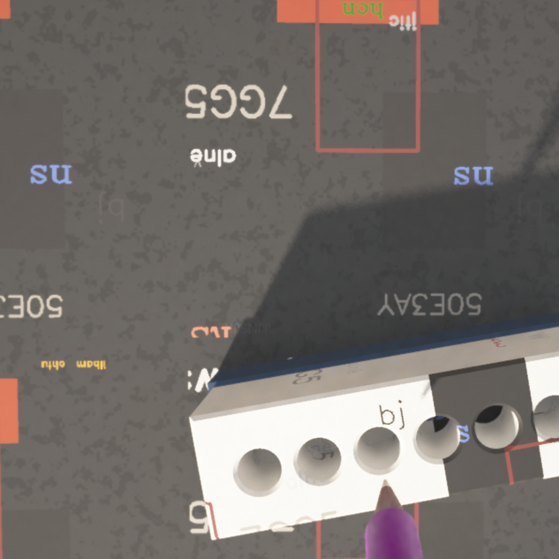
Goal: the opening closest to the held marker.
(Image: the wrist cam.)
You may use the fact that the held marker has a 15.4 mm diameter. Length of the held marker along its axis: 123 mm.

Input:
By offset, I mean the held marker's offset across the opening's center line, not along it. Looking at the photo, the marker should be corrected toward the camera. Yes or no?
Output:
Yes
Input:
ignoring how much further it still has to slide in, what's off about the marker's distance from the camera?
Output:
it's too far
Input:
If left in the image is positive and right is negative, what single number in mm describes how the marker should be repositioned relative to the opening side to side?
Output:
+1.6 mm
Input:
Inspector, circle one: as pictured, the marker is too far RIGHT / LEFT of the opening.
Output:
Right
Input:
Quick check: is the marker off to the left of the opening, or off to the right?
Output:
It's off to the right.
